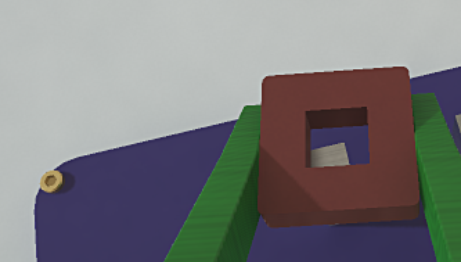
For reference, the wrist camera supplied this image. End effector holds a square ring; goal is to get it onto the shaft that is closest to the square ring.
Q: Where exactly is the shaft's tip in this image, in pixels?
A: (328, 165)

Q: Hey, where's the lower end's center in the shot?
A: (340, 154)

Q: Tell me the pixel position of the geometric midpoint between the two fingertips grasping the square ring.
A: (341, 120)

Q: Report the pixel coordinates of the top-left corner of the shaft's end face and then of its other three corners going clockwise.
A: (304, 151), (344, 142), (353, 180), (312, 190)

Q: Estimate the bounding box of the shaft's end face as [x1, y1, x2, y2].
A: [304, 142, 353, 190]

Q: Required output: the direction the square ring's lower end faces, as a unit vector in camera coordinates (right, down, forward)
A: [0.06, 0.45, 0.89]

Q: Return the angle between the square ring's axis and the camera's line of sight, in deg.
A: 26

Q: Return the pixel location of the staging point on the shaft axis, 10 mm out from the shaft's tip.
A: (322, 148)

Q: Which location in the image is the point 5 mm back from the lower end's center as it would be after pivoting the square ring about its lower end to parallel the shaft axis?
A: (338, 145)

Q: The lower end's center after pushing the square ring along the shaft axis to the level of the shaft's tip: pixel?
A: (341, 157)

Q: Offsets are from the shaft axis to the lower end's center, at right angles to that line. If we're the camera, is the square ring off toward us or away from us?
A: away from us

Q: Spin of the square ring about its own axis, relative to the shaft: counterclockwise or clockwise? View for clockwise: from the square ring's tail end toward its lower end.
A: Clockwise

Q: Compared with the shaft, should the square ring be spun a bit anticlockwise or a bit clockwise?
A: anticlockwise

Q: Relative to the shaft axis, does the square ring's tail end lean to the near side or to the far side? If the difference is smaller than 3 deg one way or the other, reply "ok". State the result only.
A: Far side

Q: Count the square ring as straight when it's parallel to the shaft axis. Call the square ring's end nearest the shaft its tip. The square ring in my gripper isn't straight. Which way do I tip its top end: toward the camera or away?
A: Toward the camera.

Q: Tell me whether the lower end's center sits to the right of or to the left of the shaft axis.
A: Right

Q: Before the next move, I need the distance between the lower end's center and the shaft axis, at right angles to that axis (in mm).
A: 3
